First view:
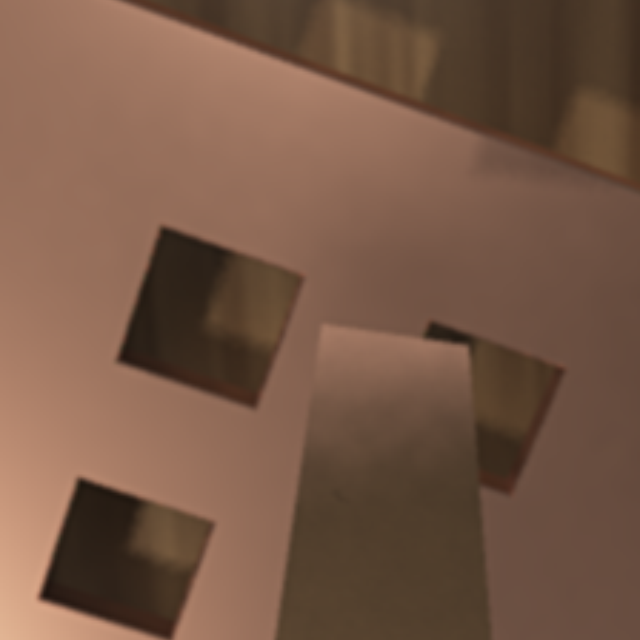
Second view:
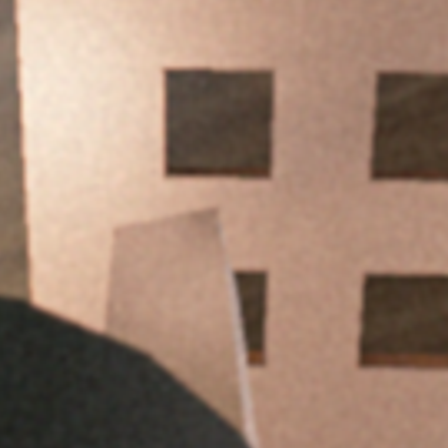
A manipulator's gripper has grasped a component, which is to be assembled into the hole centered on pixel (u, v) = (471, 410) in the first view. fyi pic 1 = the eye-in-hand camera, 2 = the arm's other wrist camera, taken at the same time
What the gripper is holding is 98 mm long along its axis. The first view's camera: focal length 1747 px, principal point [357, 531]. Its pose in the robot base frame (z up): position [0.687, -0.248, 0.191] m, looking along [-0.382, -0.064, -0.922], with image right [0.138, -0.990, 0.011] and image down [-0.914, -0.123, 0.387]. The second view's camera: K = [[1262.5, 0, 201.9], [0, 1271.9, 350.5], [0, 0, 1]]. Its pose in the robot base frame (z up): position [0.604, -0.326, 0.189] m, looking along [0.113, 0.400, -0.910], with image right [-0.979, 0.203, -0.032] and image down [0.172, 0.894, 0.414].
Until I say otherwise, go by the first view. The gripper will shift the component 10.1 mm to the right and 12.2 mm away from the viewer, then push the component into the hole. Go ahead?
Not yet. Tilt the component's rear end 3 deg to the right and 3 deg toward the viewer, pivoting on its tip. Roll it 12 deg clockwise, as seen from its rear end. Then make that move, and push it straight in.

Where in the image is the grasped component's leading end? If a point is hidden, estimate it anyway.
[384, 400]

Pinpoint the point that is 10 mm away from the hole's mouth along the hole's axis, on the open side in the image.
[477, 436]

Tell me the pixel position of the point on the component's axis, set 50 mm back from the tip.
[374, 613]

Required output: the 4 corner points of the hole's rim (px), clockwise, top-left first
[430, 321], [566, 369], [511, 495], [379, 450]

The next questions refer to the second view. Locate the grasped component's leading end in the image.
[176, 263]

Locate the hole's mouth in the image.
[218, 124]

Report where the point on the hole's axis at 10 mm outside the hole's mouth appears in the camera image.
[216, 140]

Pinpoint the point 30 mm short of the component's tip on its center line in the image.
[179, 348]

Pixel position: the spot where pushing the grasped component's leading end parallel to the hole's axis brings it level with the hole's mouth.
[184, 208]

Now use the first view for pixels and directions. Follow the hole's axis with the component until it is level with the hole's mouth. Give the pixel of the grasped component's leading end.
[378, 332]
